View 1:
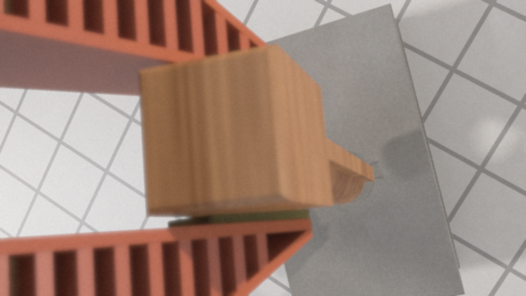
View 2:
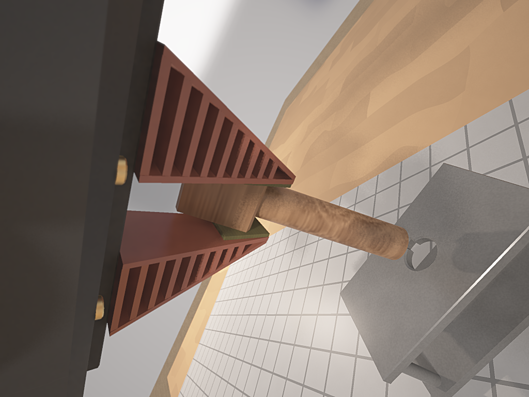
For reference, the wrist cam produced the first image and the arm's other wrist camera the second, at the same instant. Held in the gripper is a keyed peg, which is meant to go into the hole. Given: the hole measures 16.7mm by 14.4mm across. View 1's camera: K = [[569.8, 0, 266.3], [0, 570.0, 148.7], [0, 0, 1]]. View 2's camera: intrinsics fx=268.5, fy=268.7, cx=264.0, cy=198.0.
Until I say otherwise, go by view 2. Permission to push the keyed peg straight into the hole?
Not yet. Tilt the keyed peg's rear end 10.4° up in the image and 2.3° closer to the camera, pivoting on its tip. Twist it 6.4° counterclockwise, as seen from its rear end. Move the keyed peg 1.4 mm up in the image. Then push it straight in.
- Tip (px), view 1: (339, 178)
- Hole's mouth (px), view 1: (347, 178)
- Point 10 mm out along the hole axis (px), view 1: (341, 182)
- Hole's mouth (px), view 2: (419, 253)
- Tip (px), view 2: (395, 243)
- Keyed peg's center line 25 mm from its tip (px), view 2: (341, 225)
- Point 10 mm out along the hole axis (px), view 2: (402, 242)
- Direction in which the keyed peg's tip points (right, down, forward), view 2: [0.94, 0.31, 0.17]
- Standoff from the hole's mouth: 12.2 mm
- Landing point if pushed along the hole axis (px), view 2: (417, 255)
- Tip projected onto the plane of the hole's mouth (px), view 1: (345, 173)
